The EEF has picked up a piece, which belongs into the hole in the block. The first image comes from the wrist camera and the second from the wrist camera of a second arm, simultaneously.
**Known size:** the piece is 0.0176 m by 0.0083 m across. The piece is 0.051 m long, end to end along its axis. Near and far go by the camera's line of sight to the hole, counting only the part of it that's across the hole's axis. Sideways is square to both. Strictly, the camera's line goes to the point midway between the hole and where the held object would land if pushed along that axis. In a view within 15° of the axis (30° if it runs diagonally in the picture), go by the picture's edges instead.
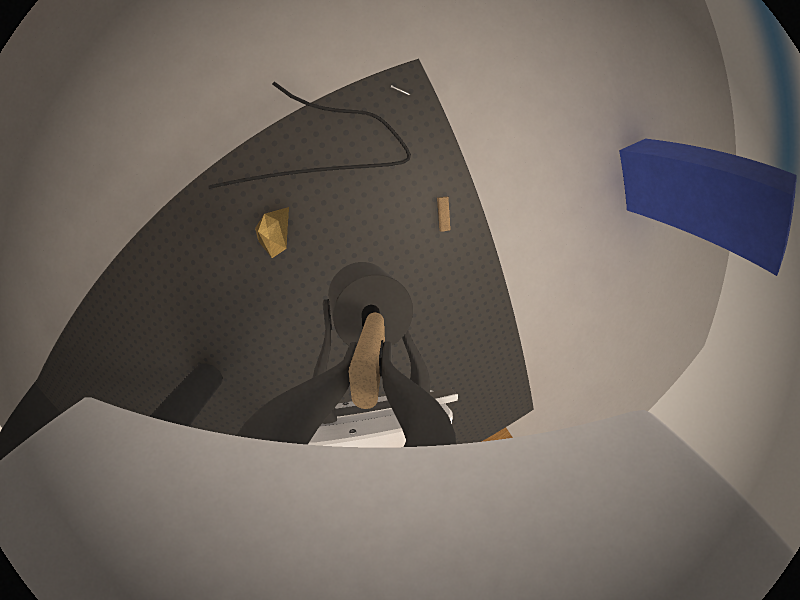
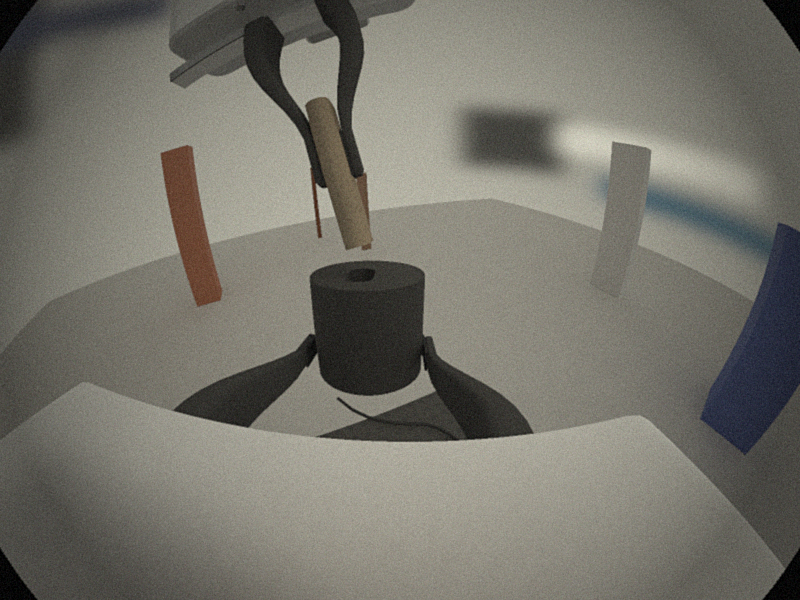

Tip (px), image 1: [375, 330]
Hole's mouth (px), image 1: [371, 322]
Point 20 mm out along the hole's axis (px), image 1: [380, 338]
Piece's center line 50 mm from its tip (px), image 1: [363, 383]
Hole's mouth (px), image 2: [361, 274]
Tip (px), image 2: [360, 245]
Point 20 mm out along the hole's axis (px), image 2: [360, 216]
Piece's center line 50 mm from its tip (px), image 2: [321, 111]
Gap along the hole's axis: 10 mm
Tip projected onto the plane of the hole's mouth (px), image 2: [361, 274]
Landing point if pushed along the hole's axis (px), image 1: [371, 322]
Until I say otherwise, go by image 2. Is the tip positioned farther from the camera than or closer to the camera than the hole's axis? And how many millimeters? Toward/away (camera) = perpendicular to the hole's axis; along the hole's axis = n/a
0 mm
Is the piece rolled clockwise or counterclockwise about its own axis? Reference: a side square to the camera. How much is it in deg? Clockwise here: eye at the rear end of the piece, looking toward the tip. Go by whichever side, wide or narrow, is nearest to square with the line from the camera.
Clockwise, 9°
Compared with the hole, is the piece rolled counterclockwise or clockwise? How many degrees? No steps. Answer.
0°
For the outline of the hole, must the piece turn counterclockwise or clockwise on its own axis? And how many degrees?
0°
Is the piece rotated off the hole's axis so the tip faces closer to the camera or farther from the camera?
Closer
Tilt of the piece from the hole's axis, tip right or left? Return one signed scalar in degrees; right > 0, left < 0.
16
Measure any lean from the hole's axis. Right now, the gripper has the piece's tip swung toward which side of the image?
Right
